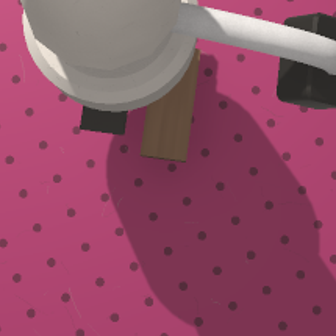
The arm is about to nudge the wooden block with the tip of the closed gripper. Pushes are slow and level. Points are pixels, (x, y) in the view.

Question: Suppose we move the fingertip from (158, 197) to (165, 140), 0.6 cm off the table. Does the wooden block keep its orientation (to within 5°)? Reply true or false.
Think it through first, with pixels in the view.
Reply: In the view, it goes mostly up.
The center of mass is at (170, 103).
The push's line passes through the center of mass.
Pushing up, through the center of mass, slides it with almost no turn.
Answer: true
